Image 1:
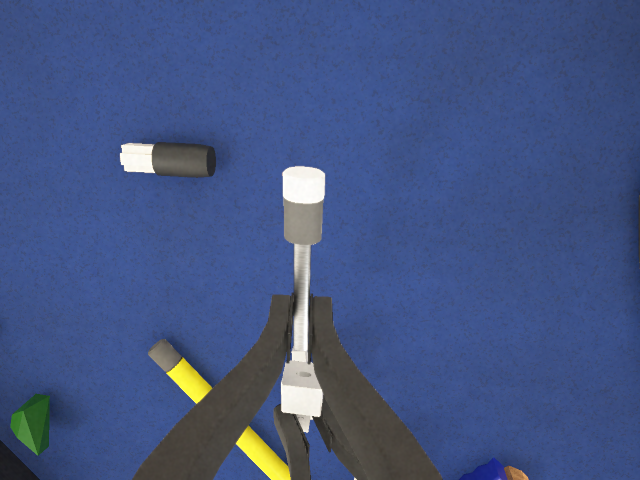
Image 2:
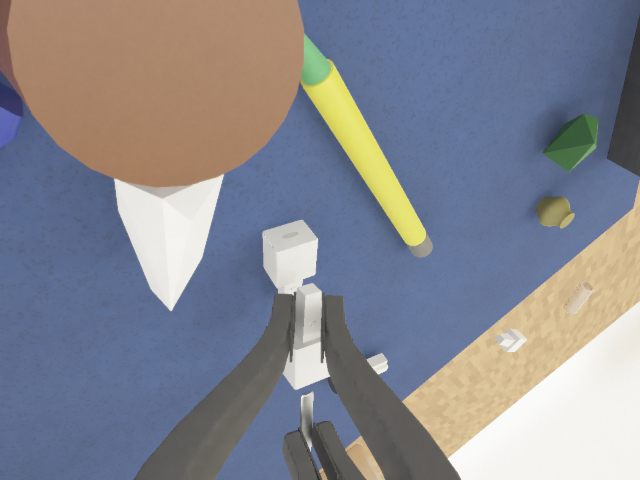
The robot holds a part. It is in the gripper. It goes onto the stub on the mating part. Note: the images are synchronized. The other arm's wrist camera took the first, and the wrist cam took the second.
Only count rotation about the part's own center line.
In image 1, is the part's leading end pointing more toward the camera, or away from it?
toward
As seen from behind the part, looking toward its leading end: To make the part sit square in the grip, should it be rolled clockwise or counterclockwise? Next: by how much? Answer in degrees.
clockwise, 31°
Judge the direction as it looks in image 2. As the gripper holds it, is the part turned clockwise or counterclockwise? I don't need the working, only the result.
counterclockwise
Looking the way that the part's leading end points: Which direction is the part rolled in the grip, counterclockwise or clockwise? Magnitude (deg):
counterclockwise, 31°
